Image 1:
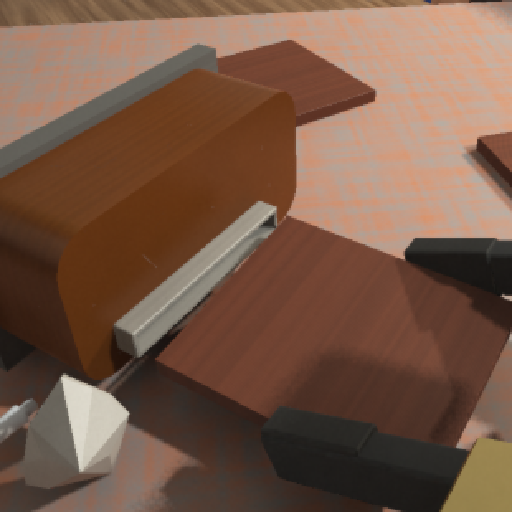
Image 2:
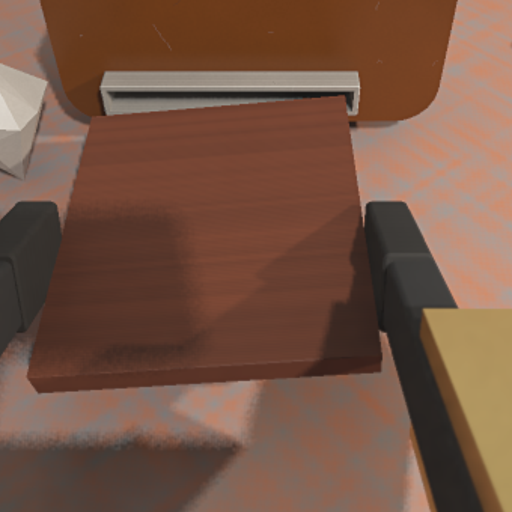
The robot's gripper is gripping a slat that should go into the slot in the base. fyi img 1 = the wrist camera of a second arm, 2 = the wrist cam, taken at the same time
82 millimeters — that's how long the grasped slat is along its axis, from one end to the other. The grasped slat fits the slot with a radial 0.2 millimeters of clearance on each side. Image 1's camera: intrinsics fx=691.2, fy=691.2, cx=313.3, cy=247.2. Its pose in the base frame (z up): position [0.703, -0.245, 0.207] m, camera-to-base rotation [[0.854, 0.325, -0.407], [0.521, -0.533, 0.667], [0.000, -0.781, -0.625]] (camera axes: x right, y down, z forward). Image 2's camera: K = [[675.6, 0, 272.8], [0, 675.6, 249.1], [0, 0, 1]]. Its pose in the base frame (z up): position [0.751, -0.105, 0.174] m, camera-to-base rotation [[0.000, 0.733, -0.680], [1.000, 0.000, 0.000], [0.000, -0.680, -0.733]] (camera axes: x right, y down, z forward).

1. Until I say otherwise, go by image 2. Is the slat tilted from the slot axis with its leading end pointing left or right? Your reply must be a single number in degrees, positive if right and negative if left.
-1

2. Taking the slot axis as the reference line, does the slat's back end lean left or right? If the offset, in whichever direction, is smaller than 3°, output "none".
none

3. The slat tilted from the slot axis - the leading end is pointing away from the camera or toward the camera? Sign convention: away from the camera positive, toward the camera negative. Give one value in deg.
-2

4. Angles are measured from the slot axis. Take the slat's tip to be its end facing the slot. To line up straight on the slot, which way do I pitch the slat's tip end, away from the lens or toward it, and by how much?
Away from the lens, 2°

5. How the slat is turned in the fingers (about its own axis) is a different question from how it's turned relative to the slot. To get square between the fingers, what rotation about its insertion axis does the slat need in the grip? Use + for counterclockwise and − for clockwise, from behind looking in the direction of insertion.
-5°

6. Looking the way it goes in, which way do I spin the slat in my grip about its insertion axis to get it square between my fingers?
Clockwise

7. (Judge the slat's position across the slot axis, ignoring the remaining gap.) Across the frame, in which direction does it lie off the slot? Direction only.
left

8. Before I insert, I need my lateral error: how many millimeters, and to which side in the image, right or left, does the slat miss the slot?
3 mm, left

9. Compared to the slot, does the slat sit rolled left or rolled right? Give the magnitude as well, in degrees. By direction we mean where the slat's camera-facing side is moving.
Left, 5°

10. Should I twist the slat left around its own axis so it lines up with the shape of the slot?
No
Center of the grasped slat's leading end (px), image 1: (228, 287)
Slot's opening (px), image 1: (214, 275)
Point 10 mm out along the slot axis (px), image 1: (239, 286)
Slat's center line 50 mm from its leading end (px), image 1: (370, 350)
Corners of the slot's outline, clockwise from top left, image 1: (137, 335), (274, 212), (275, 228), (141, 352)
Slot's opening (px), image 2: (230, 101)
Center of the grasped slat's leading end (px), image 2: (218, 115)
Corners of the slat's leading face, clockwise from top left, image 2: (92, 116), (344, 95), (345, 114), (98, 134)
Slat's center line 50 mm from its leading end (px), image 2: (211, 251)
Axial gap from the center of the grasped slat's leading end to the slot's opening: 8 mm
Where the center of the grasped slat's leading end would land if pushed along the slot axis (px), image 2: (220, 98)
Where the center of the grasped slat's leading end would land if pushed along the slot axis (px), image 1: (208, 278)

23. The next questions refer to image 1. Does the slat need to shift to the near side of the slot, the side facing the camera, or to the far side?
far
